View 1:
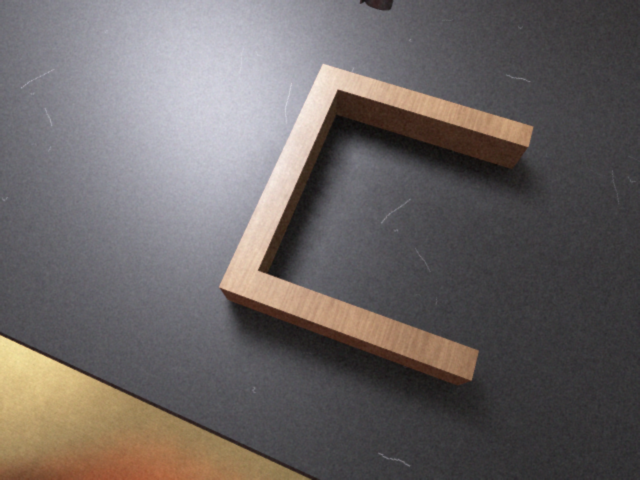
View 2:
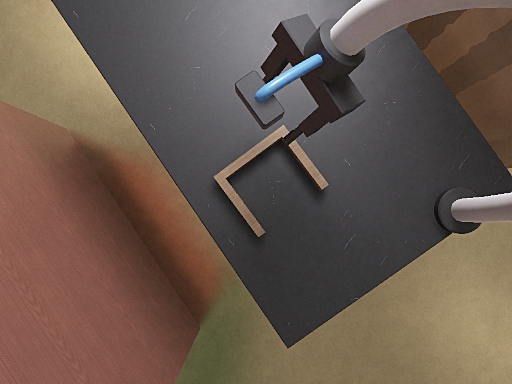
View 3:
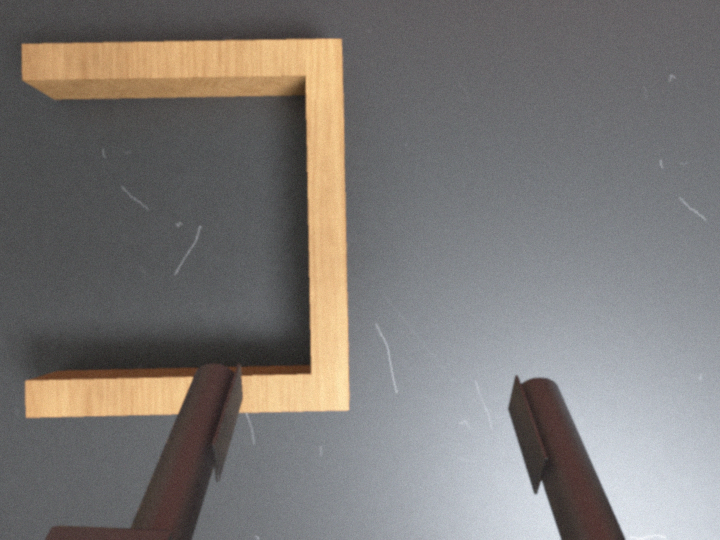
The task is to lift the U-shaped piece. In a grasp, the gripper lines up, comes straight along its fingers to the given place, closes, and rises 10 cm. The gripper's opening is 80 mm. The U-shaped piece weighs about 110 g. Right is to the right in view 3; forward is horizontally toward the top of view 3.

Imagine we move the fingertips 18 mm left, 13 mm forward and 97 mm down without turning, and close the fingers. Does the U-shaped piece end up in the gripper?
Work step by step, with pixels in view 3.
Open fingertips: [244, 316] and [414, 323]
Their height above the table: 14 mm
Way in: clear.
The fingers overlap it by 19 mm from their tips.
Width at the pads: 16 mm
Once gripped, the pads press on it head-on.
Weight: about 110 g
Center of mass: [236, 228]
The pads can hold that.
Answer: Yes

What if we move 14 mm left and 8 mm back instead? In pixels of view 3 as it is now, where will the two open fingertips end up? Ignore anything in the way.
[195, 408] and [465, 419]

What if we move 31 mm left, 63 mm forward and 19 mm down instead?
[159, 181] and [401, 191]

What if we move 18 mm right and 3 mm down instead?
[304, 379] and [567, 389]

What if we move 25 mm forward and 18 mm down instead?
[253, 295] and [495, 305]
